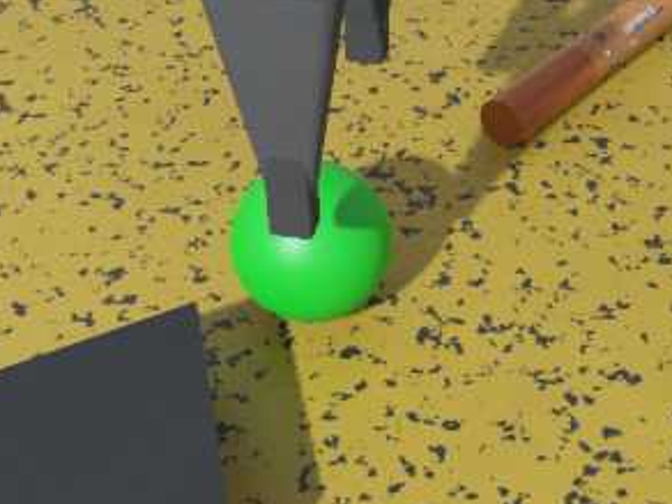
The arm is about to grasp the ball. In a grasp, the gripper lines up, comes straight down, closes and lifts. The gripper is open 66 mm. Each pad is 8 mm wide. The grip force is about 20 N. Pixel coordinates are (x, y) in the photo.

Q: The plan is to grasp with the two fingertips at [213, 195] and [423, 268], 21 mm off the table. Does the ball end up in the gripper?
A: Yes
